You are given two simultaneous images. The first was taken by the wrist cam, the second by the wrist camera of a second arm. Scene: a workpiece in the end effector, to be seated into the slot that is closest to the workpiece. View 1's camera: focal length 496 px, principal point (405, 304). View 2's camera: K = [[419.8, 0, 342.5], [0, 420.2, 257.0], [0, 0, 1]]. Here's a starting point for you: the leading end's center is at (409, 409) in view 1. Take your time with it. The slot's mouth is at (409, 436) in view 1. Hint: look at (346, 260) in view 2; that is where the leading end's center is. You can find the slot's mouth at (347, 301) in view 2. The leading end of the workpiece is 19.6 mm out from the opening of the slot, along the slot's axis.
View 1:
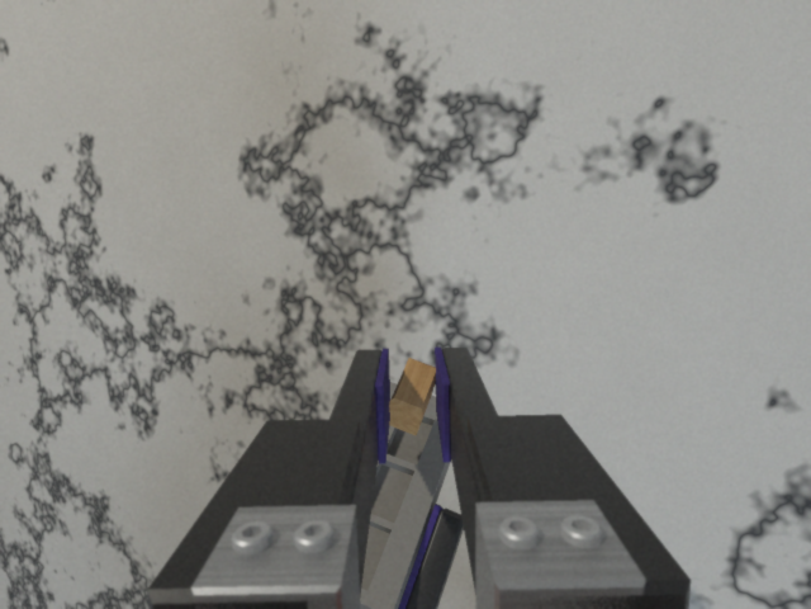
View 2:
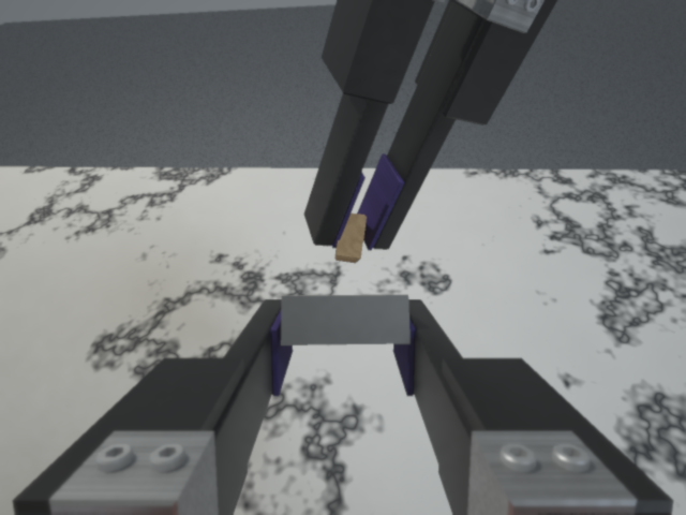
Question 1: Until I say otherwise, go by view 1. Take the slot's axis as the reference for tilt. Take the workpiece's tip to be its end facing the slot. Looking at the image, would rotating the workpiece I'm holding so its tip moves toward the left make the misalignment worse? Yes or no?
Yes

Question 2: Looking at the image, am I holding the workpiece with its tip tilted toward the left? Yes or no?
Yes

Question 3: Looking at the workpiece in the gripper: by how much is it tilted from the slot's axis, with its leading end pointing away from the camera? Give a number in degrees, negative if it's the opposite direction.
5

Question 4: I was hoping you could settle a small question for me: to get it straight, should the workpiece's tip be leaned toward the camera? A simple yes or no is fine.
Yes

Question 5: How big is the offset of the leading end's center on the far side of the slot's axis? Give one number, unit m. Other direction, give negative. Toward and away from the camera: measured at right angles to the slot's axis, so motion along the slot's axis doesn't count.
0.001

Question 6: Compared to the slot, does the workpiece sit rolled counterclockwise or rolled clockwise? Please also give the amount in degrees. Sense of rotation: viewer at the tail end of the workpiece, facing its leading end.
1 degree counterclockwise

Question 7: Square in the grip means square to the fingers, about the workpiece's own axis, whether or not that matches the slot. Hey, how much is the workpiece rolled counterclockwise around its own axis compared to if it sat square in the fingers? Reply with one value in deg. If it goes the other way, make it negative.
-21
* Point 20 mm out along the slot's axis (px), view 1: (408, 411)
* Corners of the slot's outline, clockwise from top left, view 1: (402, 409), (434, 420), (417, 465), (383, 452)
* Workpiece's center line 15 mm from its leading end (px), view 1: (413, 391)
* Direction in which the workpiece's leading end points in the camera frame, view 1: [-0.10, 0.59, 0.80]
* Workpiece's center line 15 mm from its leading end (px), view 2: (351, 229)
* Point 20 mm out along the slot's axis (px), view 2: (347, 259)
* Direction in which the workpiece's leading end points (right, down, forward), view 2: [-0.14, 0.99, -0.11]
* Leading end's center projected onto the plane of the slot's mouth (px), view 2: (347, 301)
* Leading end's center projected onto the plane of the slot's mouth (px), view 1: (410, 434)

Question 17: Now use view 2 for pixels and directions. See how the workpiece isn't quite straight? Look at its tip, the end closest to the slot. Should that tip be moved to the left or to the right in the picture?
Right

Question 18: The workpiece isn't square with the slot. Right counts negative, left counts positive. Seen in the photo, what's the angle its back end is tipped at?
-8°
